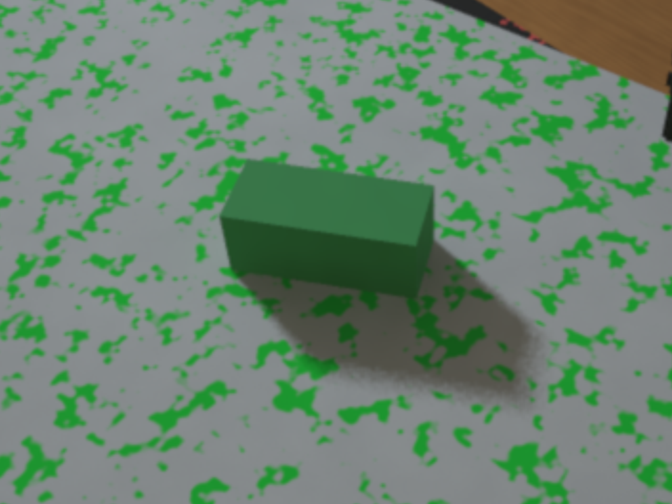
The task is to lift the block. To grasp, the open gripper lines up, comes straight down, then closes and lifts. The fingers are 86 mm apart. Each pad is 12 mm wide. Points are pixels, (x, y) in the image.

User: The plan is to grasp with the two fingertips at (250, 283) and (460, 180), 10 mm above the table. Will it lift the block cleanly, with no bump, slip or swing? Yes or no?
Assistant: Yes
